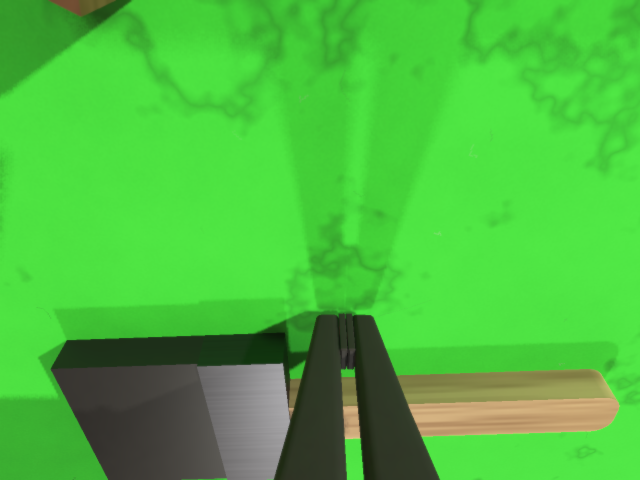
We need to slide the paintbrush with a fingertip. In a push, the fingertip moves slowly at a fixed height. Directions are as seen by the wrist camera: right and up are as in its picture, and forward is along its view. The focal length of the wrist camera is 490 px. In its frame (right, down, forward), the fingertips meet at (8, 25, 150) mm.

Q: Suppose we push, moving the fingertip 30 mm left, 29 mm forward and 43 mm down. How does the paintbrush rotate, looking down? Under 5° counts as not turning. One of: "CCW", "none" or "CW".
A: none
